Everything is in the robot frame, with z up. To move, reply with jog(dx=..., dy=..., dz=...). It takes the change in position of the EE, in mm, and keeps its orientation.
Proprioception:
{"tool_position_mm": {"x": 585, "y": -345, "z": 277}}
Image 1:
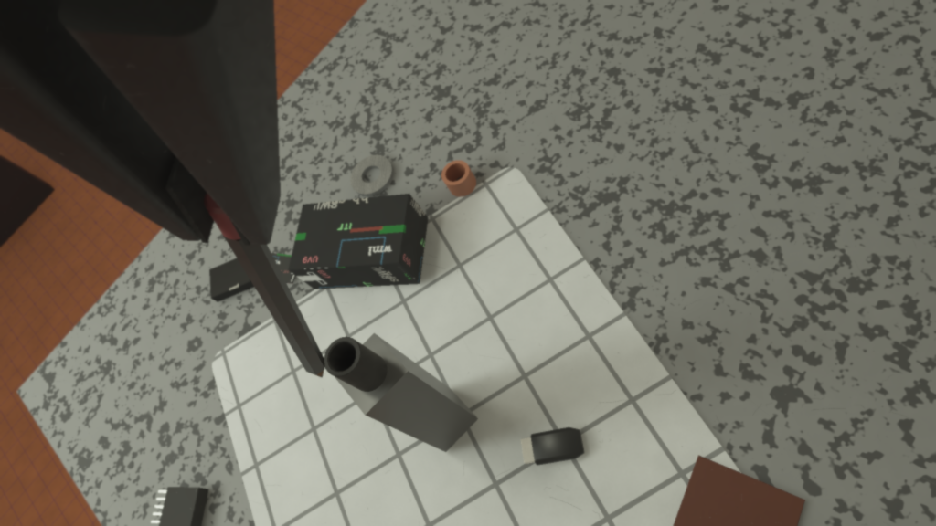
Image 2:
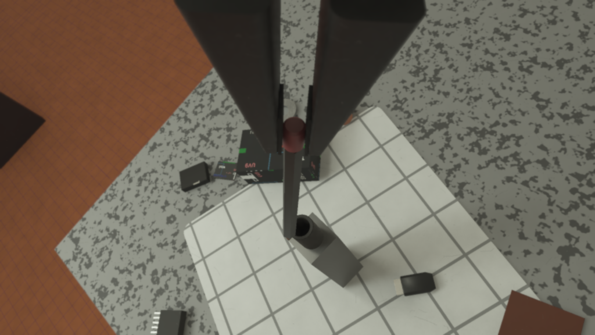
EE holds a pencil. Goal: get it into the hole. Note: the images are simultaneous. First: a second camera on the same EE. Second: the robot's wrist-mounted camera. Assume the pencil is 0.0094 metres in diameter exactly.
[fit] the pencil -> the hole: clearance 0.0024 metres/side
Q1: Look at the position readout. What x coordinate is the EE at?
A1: 585 mm
